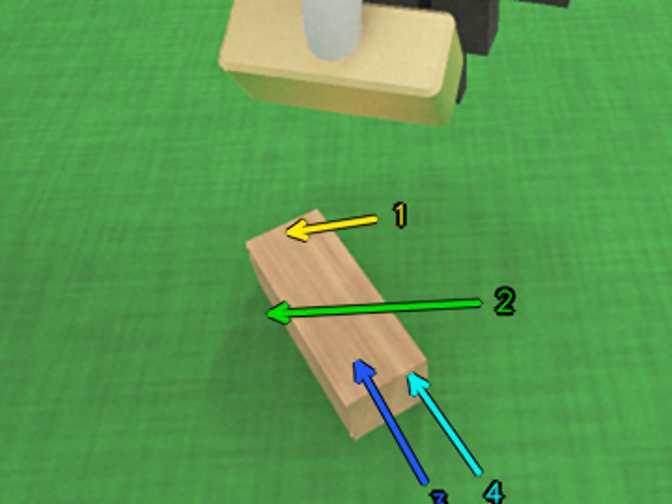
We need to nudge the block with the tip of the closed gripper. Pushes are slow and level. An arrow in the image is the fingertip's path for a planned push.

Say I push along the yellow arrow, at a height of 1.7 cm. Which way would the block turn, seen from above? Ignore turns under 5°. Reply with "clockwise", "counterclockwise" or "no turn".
counterclockwise
